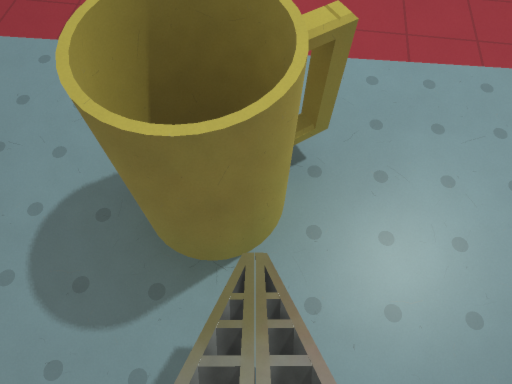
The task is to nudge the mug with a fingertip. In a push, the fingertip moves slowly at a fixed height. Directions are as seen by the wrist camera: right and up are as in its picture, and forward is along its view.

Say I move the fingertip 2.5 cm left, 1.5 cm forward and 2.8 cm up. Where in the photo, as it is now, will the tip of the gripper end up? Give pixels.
(183, 180)

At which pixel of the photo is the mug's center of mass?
(220, 140)

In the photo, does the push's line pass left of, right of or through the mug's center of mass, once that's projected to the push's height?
Left of it

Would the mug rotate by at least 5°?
Yes

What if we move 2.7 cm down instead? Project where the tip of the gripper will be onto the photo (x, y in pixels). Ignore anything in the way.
(254, 357)

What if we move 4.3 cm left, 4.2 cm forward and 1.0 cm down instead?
(154, 271)

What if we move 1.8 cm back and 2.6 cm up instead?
(254, 184)
